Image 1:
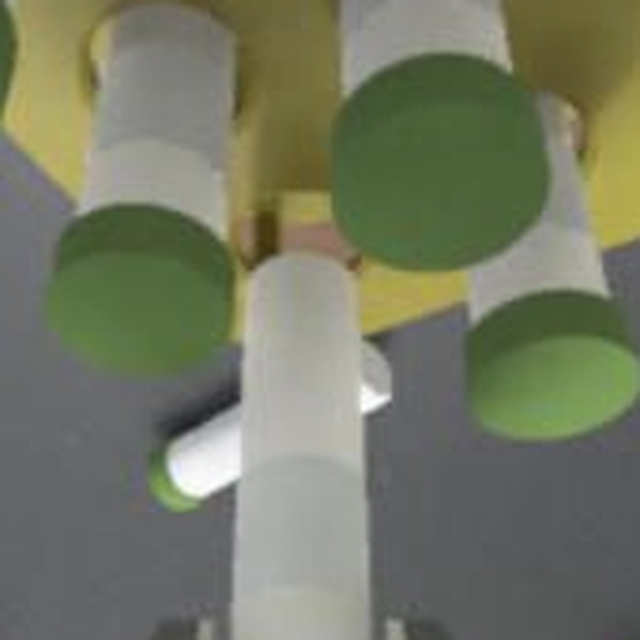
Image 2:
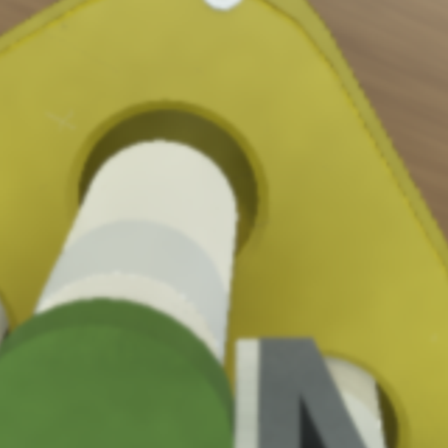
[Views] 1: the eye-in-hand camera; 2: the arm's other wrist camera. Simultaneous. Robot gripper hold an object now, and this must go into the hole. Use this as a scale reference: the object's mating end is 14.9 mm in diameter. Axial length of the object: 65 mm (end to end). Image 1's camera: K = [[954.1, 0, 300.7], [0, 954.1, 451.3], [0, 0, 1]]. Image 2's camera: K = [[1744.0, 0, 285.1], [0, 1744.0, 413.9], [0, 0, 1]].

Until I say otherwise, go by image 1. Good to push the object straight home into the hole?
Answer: Yes. It's lined up and straight, so slide it straight in.
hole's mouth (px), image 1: (300, 249)
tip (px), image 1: (302, 287)
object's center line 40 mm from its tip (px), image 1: (301, 550)
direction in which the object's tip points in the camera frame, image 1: [0.00, -0.84, 0.55]
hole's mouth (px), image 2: (167, 201)
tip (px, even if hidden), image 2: (161, 213)
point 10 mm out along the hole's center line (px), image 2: (161, 225)
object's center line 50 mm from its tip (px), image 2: (117, 381)
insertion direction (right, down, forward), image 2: [0.00, -0.35, 0.94]
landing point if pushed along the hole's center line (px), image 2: (166, 197)
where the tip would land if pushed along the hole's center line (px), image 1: (301, 251)
